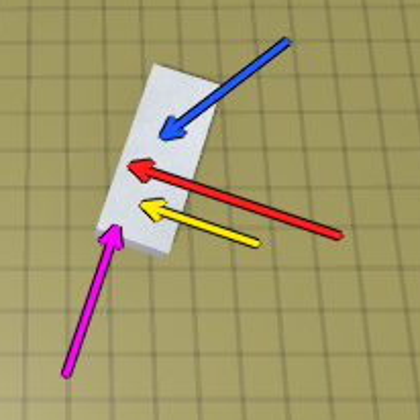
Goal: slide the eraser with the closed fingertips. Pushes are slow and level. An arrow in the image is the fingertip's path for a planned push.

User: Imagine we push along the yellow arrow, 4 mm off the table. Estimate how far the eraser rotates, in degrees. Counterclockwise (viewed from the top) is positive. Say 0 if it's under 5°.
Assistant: -37
